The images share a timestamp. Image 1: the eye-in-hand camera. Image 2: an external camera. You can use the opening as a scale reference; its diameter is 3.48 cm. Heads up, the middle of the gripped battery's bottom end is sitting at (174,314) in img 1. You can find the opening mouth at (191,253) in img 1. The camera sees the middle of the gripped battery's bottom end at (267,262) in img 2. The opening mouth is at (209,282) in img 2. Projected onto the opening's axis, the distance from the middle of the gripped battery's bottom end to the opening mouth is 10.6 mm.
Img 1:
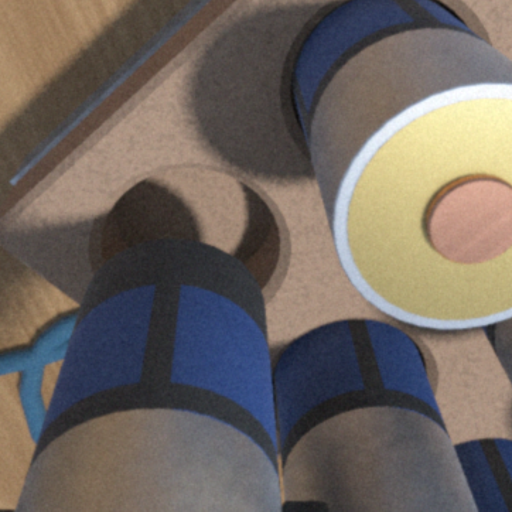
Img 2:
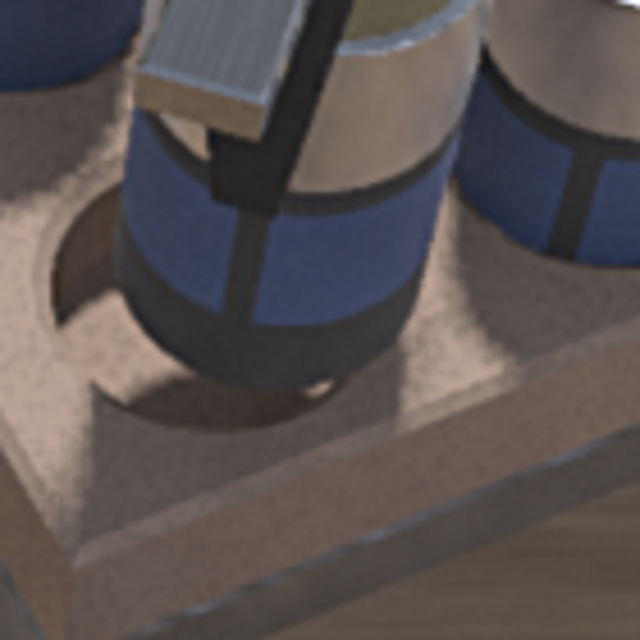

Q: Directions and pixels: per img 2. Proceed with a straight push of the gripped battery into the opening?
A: No. Move the gripped battery 5.7 mm left and 3.3 mm away from the camera. Then guide it straight in.
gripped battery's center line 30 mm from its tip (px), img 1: (159,453)
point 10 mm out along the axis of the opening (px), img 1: (188,285)
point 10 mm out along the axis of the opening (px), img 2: (218,231)
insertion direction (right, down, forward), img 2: [0.04, 0.49, 0.87]
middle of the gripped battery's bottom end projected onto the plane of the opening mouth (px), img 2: (257,315)
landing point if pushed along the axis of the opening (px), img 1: (178,279)
